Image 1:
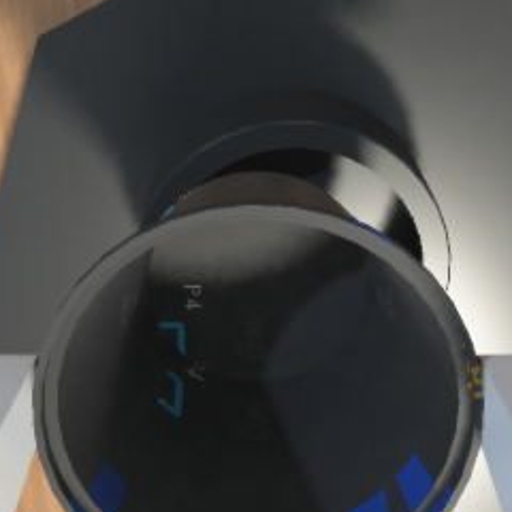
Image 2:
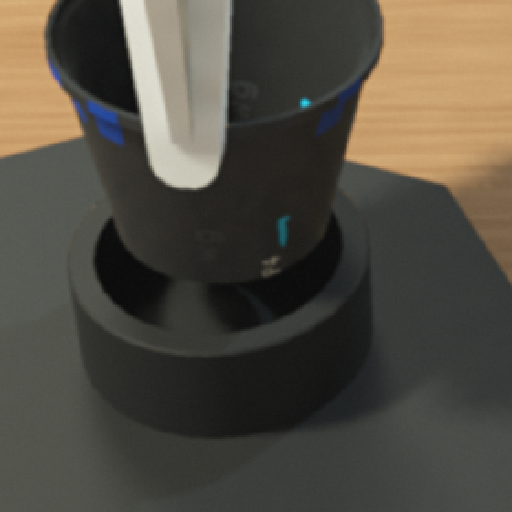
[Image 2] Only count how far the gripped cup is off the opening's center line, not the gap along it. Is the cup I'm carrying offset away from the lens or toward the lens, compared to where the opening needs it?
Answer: It's offset away from the lens.
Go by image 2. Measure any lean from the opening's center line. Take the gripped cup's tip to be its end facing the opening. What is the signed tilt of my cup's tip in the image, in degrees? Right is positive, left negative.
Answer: -2°
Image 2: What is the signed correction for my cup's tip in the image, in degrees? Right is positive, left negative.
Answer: 2°
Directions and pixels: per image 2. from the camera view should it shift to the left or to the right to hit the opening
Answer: to the left
